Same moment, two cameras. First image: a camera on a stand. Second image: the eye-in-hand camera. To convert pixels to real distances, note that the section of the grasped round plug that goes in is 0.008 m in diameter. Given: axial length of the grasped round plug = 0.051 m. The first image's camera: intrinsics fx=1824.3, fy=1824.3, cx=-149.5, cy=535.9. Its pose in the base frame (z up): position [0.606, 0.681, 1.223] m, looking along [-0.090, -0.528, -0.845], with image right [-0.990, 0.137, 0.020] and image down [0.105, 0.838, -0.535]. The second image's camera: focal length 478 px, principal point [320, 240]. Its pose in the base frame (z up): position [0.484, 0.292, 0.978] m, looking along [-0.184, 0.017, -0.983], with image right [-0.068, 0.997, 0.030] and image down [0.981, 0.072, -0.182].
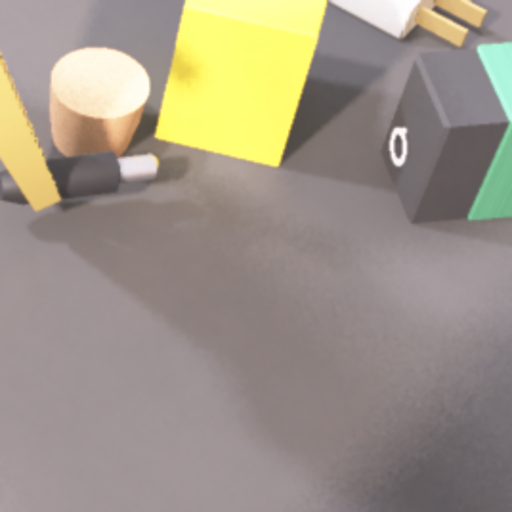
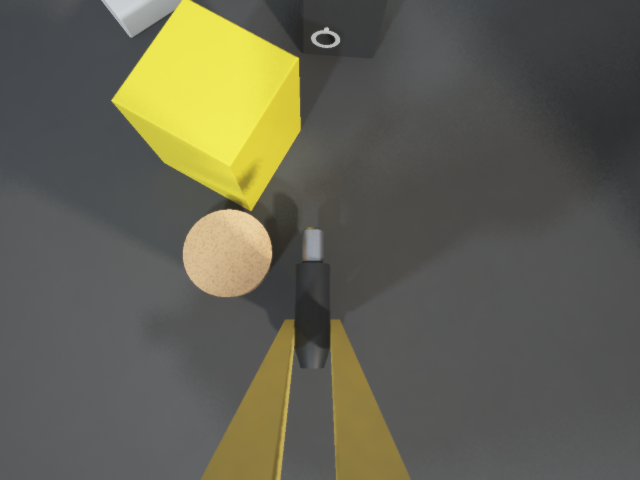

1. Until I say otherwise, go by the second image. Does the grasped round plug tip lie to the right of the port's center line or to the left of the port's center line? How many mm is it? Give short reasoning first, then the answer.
Tip at [312, 228], port at [325, 39]
Gap along the axis ≈ 80.1 mm
Pushed straight in, it lands at [326, 37]
Its miss has a component of 0.4 px to the right
Scale that way ≈ 2.44 px/mm
Offset = 0.4 / 2.44 = 0.2 mm
=> Right, 0.2 mm
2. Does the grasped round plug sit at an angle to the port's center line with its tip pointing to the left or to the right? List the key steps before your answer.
Tip at [312, 228]
50 mm back along its center line: [312, 364]
If it were straight, that would be at [303, 364]
The difference has a component of 9.1 px to the right
At about 2.79 px/mm, that's 9.1 / 2.79 = 3.3 mm
Its rear end leans asin(3.3 / 50) = 4° that way, so its tip points to the left
=> Left
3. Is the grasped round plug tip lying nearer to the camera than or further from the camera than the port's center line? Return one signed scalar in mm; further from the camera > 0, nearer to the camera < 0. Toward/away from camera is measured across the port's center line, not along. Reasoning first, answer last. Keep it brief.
The second image: tip at [312, 228], port at [325, 39]
The first image: tip at [155, 166], port at [398, 146]
Let g be the gap along the axis, d the offset away from the second image's camera, and s the offset to the right in the second image
s ≈ 0.2 mm
In the second image it looks 66.2 mm out along the axis: 0.84 g + 0.55 d = 66.2
In the first image it looks -0.8 mm across the axis (down is positive): 0.68 d + 0.74 s = -0.8
Solving: g = 79.7 mm, d = -1.4 mm
=> -1.4
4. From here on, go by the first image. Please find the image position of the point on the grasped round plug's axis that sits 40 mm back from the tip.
[33, 182]
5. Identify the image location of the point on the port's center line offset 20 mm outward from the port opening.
[338, 152]
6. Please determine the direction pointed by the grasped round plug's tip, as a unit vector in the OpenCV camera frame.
[0.98, -0.15, 0.14]
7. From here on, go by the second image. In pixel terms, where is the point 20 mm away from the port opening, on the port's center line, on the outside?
[322, 83]
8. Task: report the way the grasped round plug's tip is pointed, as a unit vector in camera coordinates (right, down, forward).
[0.00, -0.98, 0.20]
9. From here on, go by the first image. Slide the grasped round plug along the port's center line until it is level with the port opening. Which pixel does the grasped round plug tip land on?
[399, 144]
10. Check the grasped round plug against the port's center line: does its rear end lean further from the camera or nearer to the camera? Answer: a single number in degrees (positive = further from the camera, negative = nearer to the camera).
-3
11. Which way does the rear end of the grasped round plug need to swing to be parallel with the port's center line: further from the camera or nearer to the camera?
Further
